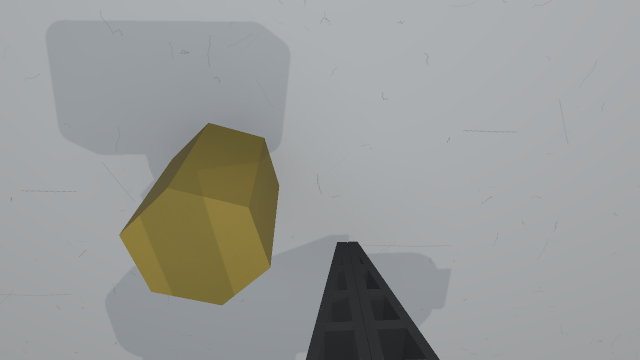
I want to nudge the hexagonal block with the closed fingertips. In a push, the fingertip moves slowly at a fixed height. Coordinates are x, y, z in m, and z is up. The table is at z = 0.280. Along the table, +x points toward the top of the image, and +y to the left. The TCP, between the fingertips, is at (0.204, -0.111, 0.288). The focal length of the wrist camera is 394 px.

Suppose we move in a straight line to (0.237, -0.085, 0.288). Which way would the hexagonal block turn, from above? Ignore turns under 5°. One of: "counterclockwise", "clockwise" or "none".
counterclockwise
